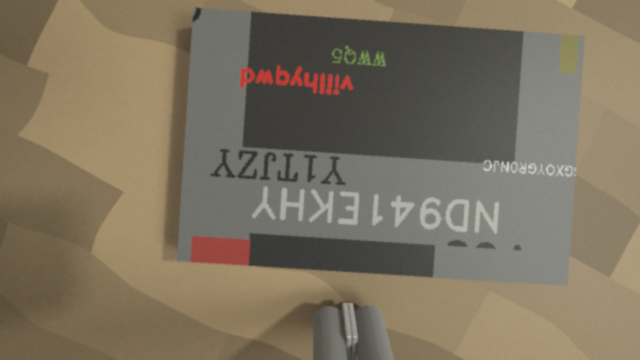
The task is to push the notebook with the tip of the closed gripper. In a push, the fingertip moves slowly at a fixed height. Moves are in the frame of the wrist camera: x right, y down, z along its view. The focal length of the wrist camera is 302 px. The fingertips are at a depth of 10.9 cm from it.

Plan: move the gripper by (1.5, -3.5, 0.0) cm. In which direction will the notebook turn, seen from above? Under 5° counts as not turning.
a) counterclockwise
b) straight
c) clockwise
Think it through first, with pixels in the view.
The push goes from (347, 316) to (388, 218).
In the view, it goes mostly up.
The center of mass is at (378, 149).
The push's line passes right of the center of mass.
Pushing up, right of the center of mass, turns it counterclockwise.
Answer: a
